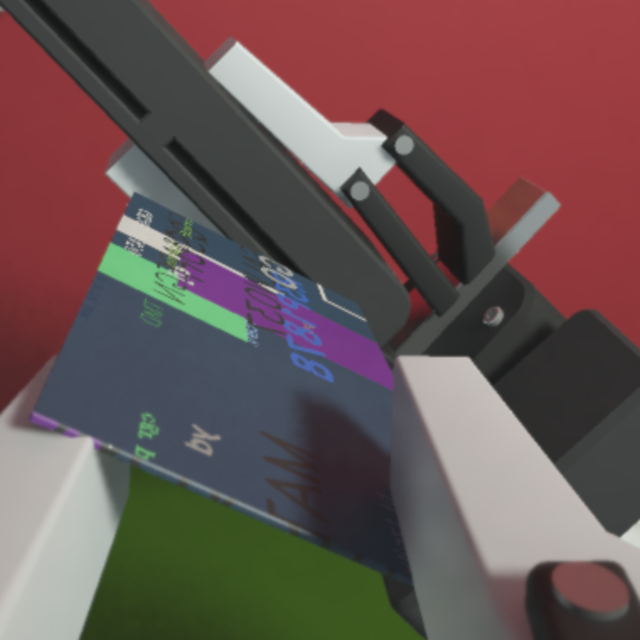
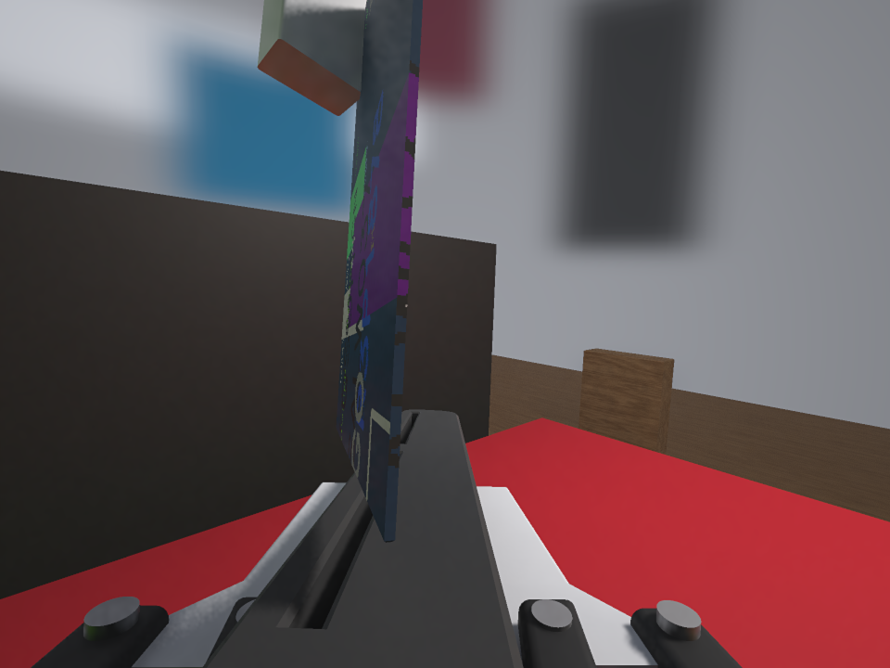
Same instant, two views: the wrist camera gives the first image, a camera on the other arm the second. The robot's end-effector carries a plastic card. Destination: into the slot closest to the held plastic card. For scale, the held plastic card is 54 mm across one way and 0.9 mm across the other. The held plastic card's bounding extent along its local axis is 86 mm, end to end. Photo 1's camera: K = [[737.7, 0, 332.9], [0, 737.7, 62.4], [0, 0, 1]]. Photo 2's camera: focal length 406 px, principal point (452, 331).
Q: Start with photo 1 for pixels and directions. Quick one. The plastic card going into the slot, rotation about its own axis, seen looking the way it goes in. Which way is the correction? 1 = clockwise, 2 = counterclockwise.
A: 1
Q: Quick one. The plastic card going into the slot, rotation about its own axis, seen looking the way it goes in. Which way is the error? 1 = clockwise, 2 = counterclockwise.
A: 2
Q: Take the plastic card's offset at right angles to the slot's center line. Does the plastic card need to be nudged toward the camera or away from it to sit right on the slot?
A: Toward it
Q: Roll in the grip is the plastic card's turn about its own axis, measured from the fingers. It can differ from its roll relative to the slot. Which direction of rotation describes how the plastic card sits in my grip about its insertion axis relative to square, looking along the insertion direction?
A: Clockwise
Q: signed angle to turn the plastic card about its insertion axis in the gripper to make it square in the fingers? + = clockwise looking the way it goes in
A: -27.2°
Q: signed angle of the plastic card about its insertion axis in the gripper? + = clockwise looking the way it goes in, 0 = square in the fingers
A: +27.2°
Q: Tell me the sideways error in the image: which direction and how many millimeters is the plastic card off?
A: Left, 2.5 mm
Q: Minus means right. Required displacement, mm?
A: -2.5 mm
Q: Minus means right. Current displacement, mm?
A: 2.5 mm
